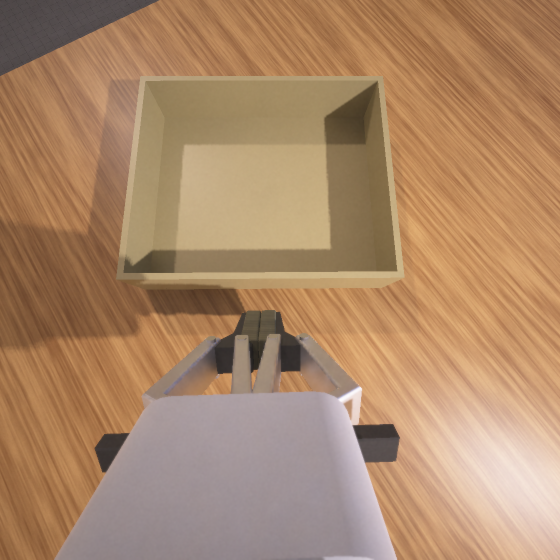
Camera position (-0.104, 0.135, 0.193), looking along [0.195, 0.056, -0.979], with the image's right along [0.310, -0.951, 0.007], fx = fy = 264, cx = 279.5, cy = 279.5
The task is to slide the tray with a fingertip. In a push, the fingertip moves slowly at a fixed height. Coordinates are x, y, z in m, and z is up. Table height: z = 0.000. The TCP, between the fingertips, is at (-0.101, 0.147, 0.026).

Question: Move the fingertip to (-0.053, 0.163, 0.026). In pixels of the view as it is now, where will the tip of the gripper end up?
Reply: (262, 246)

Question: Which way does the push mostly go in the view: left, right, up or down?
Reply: up

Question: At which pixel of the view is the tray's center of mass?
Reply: (263, 189)

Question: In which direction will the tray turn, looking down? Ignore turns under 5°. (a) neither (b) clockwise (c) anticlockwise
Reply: a

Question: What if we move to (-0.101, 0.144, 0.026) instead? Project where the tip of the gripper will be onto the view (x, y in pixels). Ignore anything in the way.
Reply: (266, 324)
